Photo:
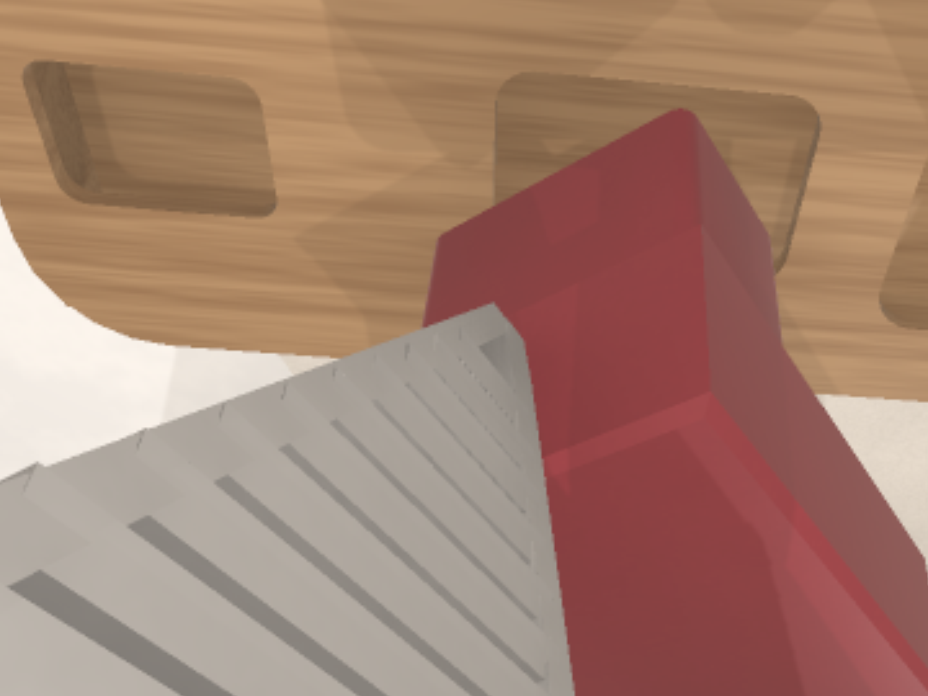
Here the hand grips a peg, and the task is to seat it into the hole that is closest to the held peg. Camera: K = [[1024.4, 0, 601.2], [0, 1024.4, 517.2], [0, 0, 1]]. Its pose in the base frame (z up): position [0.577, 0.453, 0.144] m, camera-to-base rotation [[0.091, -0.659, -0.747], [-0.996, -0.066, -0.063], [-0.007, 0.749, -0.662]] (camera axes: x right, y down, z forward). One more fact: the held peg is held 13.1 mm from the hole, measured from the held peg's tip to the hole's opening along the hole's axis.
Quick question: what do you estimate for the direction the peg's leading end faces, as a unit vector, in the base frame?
[0.10, 0.00, -0.99]
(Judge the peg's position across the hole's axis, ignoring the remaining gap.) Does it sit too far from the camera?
No.
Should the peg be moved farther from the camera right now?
Yes
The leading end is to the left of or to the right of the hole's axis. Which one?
left
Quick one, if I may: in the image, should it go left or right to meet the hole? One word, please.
right
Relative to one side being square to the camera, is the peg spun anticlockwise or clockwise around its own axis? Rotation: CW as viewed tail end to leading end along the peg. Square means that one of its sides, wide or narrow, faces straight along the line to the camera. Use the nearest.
anticlockwise
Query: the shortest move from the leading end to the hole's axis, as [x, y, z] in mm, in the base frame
[-0.2, -6.2, 0.0]
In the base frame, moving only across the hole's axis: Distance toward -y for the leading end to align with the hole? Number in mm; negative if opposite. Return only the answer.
6.2
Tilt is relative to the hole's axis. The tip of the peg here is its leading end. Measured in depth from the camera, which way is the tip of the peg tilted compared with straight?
Toward the camera
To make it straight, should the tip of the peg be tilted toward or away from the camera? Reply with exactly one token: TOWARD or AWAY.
AWAY
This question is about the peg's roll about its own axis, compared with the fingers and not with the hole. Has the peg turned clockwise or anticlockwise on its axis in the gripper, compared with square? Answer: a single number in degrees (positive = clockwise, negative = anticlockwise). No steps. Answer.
-3.4
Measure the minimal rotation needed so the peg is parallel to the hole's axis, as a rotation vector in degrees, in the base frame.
[0, 6, 0]
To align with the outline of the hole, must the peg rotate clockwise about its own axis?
yes
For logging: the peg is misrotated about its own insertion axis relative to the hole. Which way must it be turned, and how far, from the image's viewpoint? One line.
clockwise 37.3 degrees
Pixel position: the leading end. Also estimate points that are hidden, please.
(602, 237)
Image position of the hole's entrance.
(649, 186)
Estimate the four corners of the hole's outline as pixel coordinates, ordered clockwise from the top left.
(495, 67), (829, 98), (779, 286), (492, 263)
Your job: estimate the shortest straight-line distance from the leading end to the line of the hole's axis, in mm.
6.2 mm
